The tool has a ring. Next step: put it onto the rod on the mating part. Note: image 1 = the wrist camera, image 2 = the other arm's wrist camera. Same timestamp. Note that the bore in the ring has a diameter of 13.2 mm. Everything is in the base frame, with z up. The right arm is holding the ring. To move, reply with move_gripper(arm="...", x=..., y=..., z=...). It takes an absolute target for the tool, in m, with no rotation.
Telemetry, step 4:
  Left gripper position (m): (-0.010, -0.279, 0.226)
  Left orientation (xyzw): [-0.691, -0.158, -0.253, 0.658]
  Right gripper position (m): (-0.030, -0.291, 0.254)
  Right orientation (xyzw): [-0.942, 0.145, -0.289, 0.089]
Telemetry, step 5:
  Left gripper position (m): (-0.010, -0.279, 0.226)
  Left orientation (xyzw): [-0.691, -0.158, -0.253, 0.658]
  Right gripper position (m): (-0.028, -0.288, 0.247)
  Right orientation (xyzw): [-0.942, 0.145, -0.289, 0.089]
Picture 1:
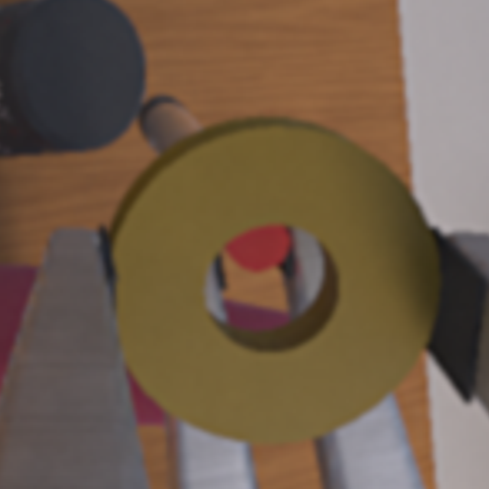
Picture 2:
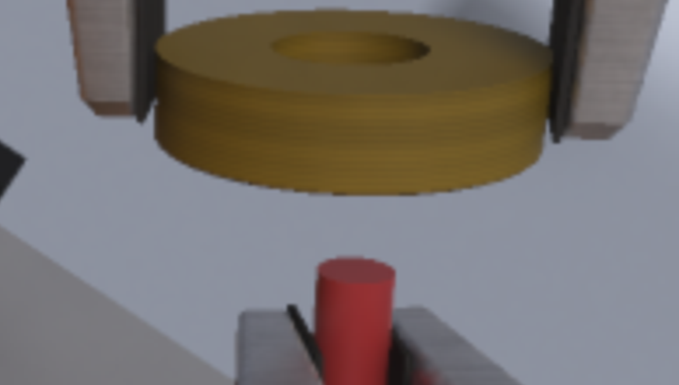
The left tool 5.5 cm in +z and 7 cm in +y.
move_gripper(arm="left", x=-0.010, y=-0.209, z=0.281)
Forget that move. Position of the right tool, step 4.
(-0.030, -0.291, 0.254)
